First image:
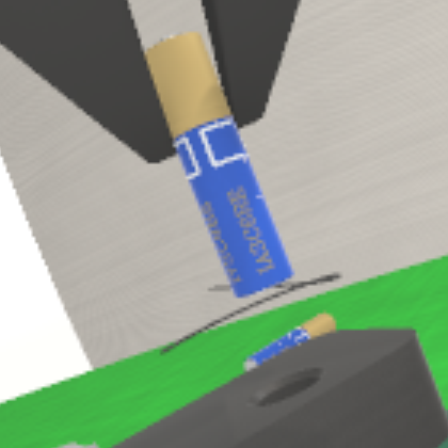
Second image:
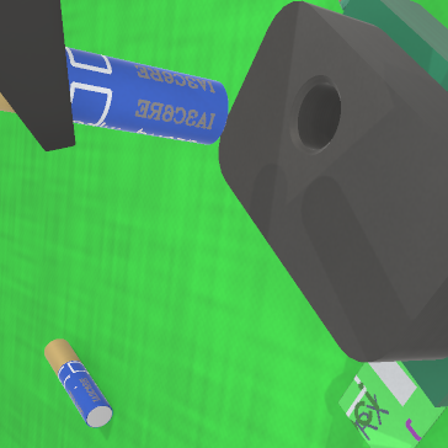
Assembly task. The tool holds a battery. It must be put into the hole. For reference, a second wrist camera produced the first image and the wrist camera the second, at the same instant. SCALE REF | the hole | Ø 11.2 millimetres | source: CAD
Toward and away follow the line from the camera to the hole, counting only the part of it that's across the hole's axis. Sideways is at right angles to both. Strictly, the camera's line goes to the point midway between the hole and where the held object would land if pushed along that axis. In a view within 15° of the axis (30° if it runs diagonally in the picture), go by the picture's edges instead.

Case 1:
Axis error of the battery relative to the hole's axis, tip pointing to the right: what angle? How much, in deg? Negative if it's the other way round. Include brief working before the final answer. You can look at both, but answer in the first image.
Tip at [265, 287]
30 mm back along its center line: [199, 120]
If it were straight, that would be at [197, 120]
The difference has a component of 2.2 px to the right
At about 6.15 px/mm, that's 2.2 / 6.15 = 0.4 mm
Its tail end leans asin(0.4 / 30) = 1° that way, so its tip points to the left
=> -1

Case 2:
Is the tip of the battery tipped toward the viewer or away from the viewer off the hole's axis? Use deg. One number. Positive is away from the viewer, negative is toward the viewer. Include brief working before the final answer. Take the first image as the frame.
If it were straight, the battery would be seen about 84° from end-on
It's seen about 85° from end-on
Its tail end leans 85 - 84 = 1° away from the viewer, so its tip points toward the viewer
=> -1

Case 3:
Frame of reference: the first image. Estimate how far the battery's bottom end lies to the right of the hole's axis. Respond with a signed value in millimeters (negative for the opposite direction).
3.3

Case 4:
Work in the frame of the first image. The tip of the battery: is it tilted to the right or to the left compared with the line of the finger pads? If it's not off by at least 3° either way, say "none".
none

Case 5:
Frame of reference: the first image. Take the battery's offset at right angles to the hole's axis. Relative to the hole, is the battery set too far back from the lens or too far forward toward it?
Too far back from the lens, 8.6 mm.

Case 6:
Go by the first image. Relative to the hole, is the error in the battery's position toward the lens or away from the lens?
Away from the lens

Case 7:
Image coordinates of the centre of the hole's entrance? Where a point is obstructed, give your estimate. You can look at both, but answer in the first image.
[286, 387]

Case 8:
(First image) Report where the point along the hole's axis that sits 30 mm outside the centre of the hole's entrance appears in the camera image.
[211, 210]

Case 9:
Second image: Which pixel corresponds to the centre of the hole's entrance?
[314, 115]

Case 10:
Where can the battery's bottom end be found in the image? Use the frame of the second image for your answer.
[213, 113]

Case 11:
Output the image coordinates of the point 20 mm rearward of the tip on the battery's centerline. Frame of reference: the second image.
[105, 92]

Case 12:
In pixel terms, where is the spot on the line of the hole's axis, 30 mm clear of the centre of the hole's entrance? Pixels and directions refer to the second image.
[164, 82]

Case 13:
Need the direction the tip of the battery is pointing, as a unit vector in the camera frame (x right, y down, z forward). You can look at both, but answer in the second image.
[0.81, -0.03, 0.58]

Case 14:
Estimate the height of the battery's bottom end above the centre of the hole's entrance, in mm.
14.9 mm

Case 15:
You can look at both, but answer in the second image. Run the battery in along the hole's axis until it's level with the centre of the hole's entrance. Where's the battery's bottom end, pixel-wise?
[280, 126]

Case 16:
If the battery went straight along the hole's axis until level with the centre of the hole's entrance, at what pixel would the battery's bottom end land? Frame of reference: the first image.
[299, 367]
